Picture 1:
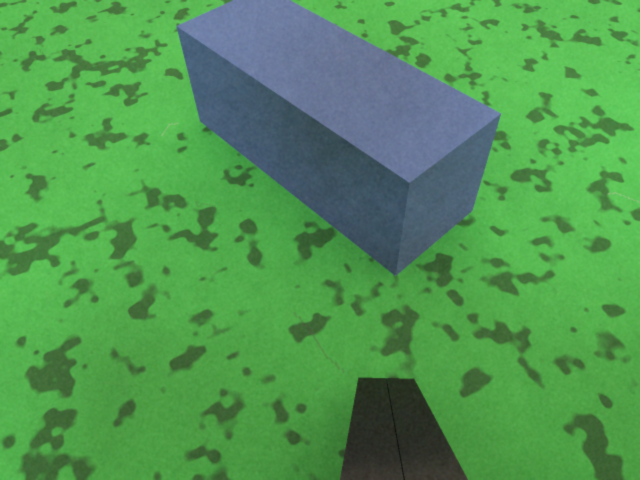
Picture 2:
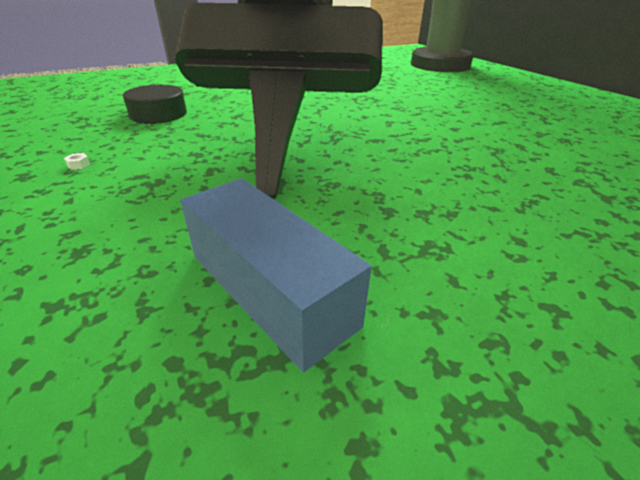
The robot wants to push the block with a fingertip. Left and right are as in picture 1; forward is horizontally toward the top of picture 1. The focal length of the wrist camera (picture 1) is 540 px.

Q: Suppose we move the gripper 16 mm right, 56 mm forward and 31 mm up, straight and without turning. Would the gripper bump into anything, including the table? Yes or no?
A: Yes

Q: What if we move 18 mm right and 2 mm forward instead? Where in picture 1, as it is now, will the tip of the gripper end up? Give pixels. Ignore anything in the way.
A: [464, 378]

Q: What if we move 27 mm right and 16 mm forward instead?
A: [495, 322]
